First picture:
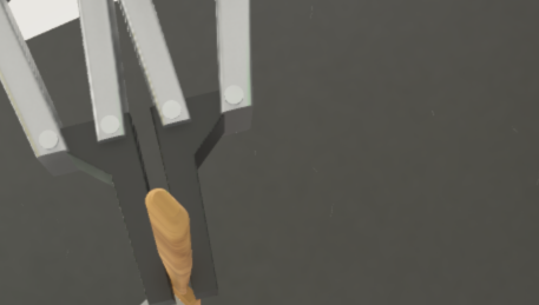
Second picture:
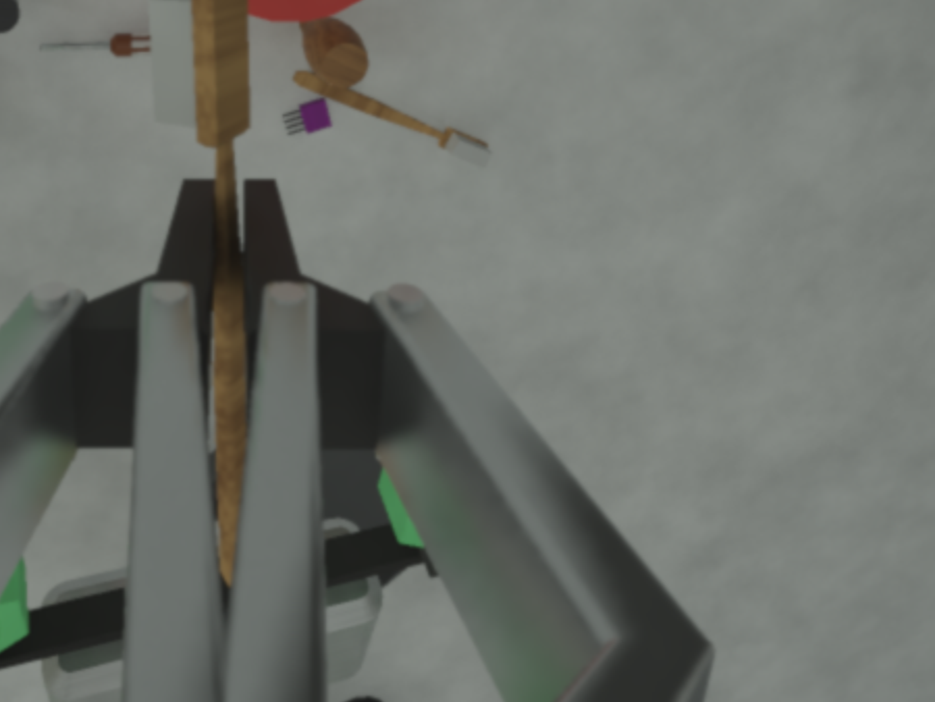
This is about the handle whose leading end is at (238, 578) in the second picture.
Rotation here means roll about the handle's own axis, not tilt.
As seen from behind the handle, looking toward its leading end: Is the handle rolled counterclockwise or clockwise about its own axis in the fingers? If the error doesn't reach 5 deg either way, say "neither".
clockwise

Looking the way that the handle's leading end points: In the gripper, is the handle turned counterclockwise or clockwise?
clockwise

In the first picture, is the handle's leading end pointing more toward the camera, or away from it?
toward

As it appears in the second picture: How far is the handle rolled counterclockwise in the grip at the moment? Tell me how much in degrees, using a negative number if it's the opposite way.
-30.4

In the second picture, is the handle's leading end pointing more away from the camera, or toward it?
away

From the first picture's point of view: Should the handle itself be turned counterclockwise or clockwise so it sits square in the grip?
clockwise
